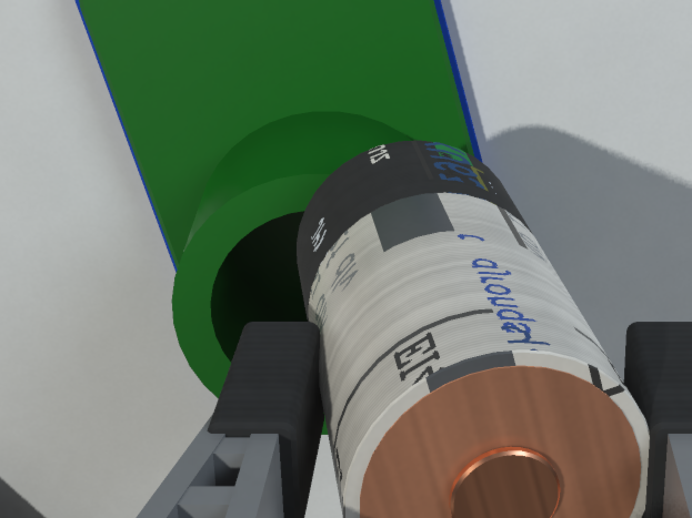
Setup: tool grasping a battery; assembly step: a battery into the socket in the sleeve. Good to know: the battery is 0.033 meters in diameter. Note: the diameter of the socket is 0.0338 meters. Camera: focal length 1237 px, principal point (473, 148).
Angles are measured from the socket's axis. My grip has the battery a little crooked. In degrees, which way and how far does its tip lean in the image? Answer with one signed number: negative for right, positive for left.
8°

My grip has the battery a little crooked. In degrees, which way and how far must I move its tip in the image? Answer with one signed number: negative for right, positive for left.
-8°

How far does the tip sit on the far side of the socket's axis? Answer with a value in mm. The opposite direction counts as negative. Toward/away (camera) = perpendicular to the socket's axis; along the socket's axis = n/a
-14.0
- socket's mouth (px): (321, 309)
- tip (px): (408, 244)
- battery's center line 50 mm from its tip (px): (480, 433)
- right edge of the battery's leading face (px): (516, 239)
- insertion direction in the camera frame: [-0.07, -0.35, 0.93]
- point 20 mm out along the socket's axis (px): (315, 377)
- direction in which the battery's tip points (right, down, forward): [-0.21, -0.35, 0.91]
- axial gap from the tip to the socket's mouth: 5.3 mm
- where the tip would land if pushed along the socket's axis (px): (407, 229)
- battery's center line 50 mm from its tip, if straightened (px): (418, 436)
